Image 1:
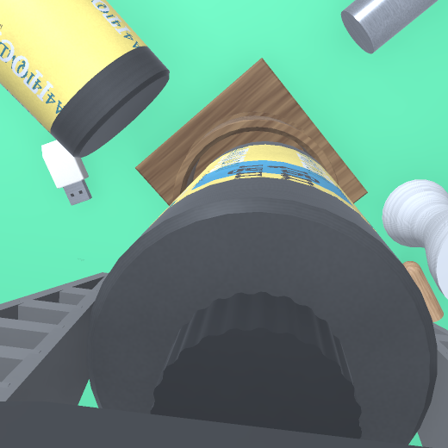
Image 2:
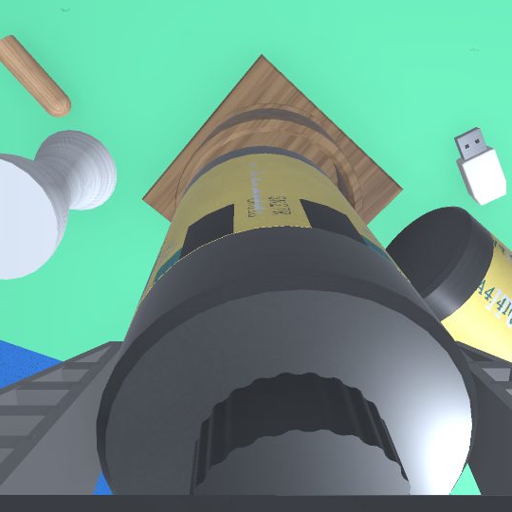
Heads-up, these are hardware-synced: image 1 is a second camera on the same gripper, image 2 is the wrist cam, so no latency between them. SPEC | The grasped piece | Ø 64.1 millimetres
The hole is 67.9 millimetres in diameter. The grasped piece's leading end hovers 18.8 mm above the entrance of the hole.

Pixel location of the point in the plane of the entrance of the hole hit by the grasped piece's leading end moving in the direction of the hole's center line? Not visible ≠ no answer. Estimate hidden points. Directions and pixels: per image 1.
(262, 205)
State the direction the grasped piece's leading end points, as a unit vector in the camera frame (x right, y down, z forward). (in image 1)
[0.06, -0.22, 0.97]
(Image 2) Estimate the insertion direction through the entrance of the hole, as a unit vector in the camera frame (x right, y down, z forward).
[0.01, -0.35, 0.94]
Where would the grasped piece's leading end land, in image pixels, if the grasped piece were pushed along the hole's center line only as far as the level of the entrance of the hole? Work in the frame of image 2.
(261, 214)
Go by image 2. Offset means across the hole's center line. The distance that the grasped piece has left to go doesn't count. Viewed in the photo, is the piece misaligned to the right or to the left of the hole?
Left
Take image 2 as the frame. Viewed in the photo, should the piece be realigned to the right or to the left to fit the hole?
Right
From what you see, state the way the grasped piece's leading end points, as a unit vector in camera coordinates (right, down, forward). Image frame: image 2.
[-0.06, -0.35, 0.93]
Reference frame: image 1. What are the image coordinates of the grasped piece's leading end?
(264, 216)
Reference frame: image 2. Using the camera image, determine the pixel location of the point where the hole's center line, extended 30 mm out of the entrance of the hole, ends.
(268, 240)
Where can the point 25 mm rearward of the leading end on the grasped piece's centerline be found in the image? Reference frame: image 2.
(264, 255)
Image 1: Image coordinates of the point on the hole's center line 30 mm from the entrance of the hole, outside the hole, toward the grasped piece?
(259, 222)
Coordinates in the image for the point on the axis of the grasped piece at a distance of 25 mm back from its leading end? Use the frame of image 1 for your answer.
(263, 233)
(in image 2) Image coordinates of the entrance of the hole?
(268, 214)
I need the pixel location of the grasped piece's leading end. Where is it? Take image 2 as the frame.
(261, 229)
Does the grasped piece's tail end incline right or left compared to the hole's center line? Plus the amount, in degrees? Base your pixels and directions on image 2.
Right, 4°
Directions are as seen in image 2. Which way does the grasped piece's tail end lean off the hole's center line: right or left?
Right
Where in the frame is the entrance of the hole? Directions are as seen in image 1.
(256, 204)
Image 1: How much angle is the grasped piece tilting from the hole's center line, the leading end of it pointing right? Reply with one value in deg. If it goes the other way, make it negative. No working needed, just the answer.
+4
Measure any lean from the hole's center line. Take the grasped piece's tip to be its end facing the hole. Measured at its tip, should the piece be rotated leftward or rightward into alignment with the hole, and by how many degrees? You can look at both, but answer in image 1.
Leftward, 4°
